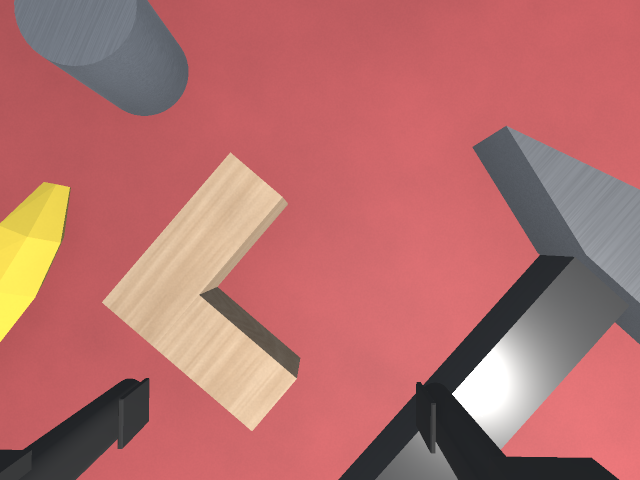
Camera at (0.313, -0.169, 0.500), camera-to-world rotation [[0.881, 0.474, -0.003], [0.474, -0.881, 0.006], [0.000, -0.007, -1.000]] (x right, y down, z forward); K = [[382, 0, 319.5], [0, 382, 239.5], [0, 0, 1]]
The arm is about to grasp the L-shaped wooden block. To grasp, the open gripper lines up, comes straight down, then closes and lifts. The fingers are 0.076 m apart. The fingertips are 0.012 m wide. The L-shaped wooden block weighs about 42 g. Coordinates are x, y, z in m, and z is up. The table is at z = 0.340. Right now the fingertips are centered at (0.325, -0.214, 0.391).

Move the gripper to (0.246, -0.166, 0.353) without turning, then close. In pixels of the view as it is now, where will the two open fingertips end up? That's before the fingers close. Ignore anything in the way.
(72, 149) and (269, 152)

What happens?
A finger catches its edge, and pushes it aside.
